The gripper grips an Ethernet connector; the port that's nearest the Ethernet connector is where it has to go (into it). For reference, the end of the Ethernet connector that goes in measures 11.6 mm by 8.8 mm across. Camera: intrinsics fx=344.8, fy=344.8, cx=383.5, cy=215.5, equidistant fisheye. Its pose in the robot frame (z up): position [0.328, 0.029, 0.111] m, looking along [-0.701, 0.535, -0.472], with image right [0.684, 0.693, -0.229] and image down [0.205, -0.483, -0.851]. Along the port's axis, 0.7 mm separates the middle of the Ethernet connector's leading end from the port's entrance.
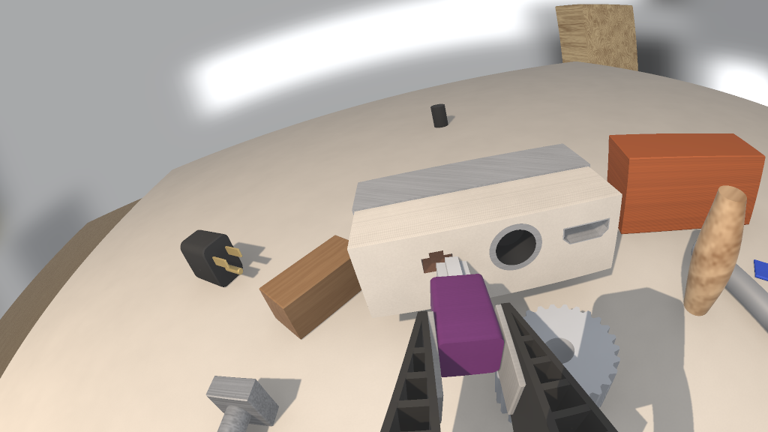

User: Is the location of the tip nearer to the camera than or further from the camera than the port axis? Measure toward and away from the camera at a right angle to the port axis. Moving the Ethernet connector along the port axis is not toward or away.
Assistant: Further
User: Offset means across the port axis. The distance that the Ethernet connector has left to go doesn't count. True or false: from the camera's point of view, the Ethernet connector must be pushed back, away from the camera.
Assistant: False
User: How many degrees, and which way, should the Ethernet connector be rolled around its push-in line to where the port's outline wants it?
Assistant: 7.7° counterclockwise.
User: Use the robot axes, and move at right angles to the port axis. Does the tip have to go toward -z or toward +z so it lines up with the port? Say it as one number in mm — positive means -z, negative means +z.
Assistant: -3.1
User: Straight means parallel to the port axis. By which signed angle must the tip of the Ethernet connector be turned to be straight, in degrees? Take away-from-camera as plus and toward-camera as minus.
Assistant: -6.0°
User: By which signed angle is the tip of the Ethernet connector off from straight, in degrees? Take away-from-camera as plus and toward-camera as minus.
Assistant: +6.0°
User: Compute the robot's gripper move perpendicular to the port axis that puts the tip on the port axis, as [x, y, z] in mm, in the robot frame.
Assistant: [-3.4, -3.3, 3.1]
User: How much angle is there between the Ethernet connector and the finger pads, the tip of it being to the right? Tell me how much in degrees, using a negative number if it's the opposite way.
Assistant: +1.2
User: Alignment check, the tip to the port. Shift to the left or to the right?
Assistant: Left
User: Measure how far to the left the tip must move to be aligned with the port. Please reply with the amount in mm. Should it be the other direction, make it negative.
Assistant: +4.6
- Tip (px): (451, 268)
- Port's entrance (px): (438, 263)
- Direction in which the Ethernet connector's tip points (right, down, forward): [0.05, -0.40, 0.92]
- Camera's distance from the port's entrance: 13.3 cm
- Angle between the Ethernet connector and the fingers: 7.5 deg
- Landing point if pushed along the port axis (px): (450, 267)
